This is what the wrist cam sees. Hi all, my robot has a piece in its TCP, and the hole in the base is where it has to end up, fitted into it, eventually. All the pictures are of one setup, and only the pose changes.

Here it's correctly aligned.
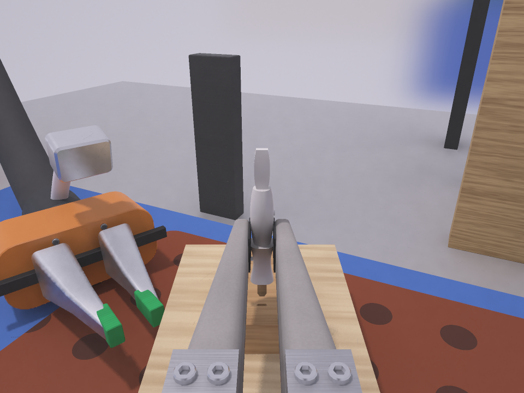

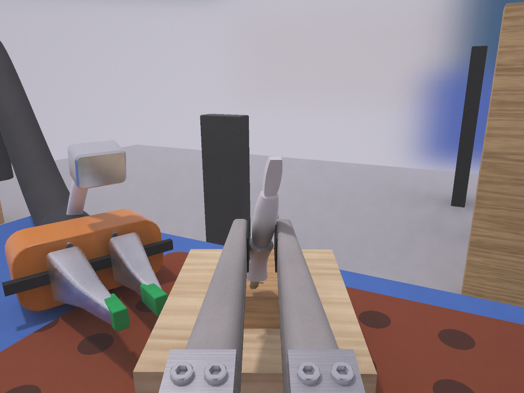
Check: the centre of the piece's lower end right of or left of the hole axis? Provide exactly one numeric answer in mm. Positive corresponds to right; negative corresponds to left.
-3.3

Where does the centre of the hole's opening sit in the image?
(259, 282)

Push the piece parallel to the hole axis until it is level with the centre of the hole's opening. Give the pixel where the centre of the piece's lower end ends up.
(253, 292)

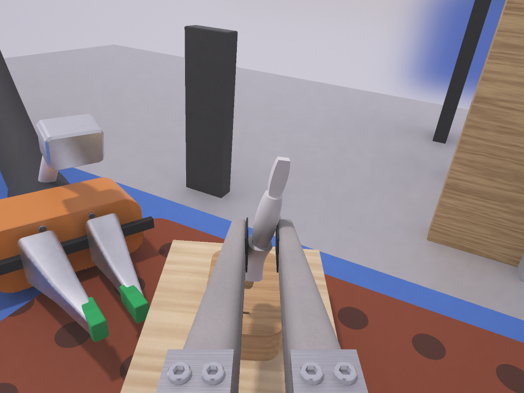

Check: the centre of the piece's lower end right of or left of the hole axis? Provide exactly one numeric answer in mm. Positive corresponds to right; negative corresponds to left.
0.0

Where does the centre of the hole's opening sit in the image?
(245, 312)

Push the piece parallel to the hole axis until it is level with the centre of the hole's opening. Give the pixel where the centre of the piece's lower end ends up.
(245, 309)

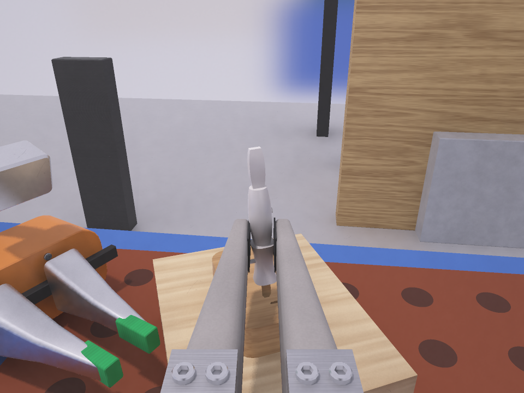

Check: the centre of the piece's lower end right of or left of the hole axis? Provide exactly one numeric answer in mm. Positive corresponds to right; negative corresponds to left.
-4.2

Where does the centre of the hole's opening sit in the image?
(275, 301)

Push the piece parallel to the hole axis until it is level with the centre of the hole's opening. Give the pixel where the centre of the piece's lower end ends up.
(266, 301)
